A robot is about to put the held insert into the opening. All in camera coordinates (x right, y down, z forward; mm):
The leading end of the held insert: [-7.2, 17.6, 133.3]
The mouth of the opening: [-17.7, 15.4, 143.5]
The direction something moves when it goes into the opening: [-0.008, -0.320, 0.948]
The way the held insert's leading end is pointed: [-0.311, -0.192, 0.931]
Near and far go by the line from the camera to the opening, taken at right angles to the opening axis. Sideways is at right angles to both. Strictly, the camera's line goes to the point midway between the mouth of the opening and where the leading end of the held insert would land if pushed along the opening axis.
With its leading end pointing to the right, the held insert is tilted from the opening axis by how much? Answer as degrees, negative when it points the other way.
-16
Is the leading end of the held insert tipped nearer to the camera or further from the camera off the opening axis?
Further
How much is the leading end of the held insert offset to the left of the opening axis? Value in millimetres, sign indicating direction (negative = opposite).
-10
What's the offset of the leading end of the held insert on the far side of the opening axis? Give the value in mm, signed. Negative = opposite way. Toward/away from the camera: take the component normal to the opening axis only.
-3
